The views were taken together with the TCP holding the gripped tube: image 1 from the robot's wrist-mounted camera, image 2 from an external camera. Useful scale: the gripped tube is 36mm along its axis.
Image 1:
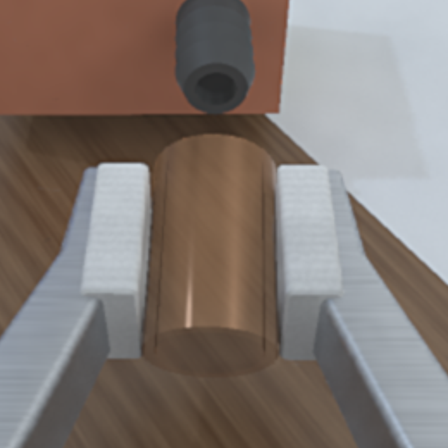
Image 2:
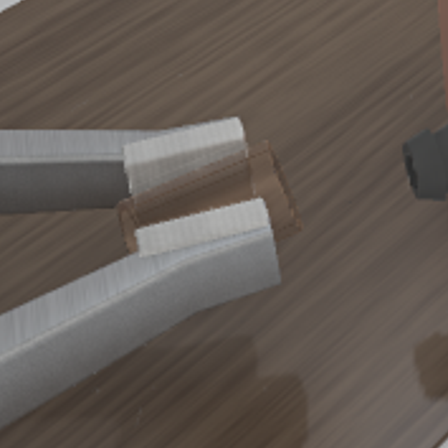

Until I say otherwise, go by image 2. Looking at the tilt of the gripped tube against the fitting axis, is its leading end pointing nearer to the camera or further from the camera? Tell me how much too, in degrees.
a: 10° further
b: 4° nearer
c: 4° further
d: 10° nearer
d
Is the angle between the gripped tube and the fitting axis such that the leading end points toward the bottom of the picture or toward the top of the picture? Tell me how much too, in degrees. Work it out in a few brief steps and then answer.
Leading end at (284,184)
30 mm back along its center line: (163,236)
If it were straight, that would be at (156,219)
The difference has a component of 18.7 px toward the bottom of the picture
At about 4.43 px/mm, that's 18.7 / 4.43 = 4.2 mm
Its tail end leans asin(4.2 / 30) = 8° that way, so its leading end points toward the top of the picture
So: up, 8°
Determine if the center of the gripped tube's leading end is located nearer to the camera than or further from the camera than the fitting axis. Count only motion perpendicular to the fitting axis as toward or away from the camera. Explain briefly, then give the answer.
Image 2: leading end at (284,184), fitting at (411,170)
Image 1: leading end at (214,169), fitting at (215,89)
Let g be the gap along the axis, d the offset away from image 2's camera, and s the offset downward in image 2
s ≈ -4.5 mm
In image 2 it looks 29.3 mm out along the axis: 0.98 g + 0.18 d = 29.3
In image 1 it looks -0.9 mm across the axis (right is positive): -0.8 d + 0.6 s = -0.9
Solving: g = 30.3 mm, d = -2.2 mm
So: nearer
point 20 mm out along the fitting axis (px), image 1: (218,151)
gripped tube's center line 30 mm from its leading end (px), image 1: (210,317)
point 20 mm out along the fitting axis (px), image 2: (330,192)
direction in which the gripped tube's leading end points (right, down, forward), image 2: [0.92, -0.38, 0.10]
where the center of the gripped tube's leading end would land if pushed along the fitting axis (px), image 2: (408,152)
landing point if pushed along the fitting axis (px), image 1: (210,71)
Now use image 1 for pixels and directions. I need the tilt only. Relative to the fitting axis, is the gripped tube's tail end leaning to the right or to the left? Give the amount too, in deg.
left, 3°
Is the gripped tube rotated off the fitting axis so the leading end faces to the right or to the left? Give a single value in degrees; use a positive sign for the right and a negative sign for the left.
3
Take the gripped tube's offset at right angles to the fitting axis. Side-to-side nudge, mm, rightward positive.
0.9 mm
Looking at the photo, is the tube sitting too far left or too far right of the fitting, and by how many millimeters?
Too far left, 0.9 mm
